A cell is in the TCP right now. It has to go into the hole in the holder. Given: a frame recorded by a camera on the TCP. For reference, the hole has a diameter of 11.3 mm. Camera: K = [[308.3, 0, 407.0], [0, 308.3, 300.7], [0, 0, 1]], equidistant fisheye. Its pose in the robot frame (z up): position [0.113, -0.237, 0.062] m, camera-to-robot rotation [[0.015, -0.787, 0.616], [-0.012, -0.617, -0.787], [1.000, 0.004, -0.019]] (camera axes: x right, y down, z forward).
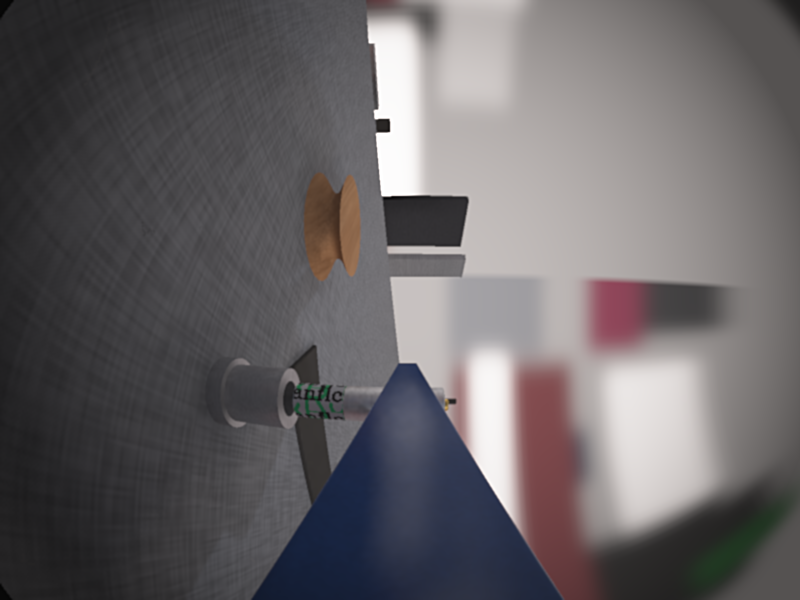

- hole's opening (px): (290, 398)
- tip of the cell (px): (298, 399)
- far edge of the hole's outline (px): (296, 399)
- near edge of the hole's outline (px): (283, 398)
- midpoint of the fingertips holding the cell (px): (407, 401)
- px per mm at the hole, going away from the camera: 1.2
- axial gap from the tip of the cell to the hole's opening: 2.6 mm
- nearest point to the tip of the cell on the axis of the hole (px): (298, 399)
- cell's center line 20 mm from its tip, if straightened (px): (361, 403)
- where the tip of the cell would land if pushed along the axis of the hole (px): (290, 398)
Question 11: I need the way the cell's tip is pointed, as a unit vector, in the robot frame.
[0.00, 0.00, -1.00]
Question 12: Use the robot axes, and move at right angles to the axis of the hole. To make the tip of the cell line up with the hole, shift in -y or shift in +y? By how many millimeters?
0.3 mm +y
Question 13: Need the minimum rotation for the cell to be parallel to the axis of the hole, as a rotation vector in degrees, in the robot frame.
[0, 0, 0]
